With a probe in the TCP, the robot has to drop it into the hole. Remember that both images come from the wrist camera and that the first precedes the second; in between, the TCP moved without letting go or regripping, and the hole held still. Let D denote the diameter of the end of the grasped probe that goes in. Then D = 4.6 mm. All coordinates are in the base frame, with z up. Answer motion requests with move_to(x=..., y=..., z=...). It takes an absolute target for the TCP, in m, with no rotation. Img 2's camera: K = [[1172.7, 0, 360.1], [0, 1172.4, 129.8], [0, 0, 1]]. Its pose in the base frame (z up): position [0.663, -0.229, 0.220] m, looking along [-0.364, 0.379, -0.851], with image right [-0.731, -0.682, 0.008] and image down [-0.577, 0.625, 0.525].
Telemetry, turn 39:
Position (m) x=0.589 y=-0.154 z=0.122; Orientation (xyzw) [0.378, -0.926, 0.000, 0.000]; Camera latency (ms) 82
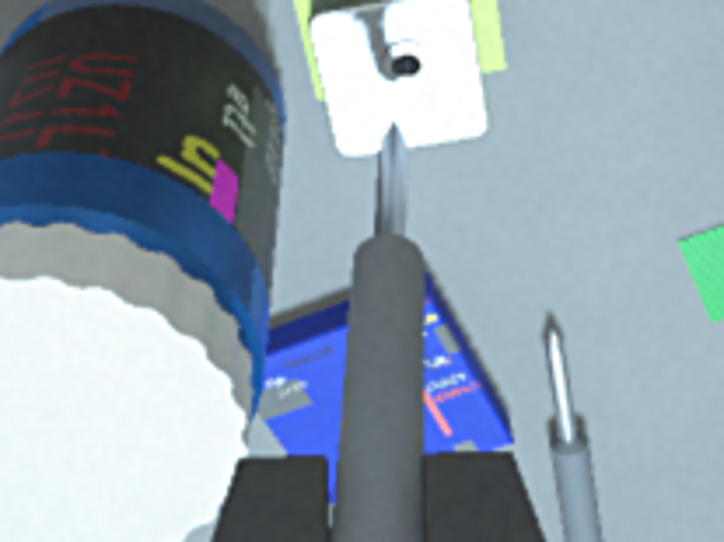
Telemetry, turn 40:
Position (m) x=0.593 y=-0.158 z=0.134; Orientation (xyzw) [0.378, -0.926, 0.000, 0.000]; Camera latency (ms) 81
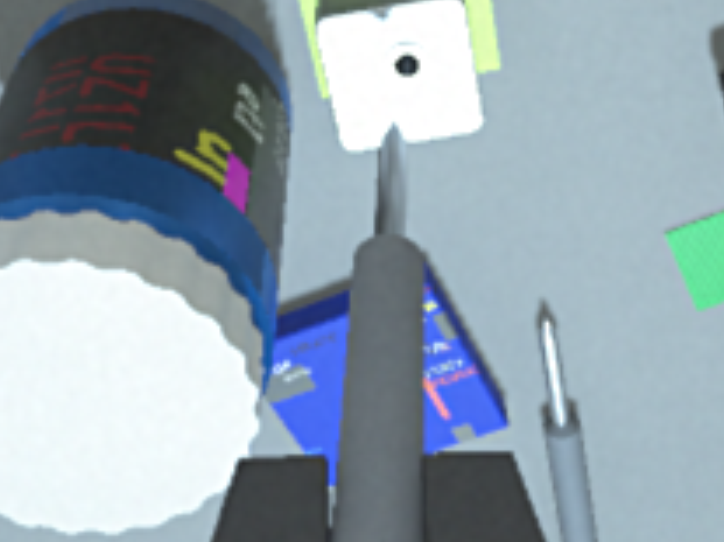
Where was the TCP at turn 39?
x=0.589 y=-0.154 z=0.122
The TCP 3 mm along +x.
move_to(x=0.596, y=-0.158, z=0.134)
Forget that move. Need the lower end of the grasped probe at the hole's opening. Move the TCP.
move_to(x=0.591, y=-0.160, z=0.117)
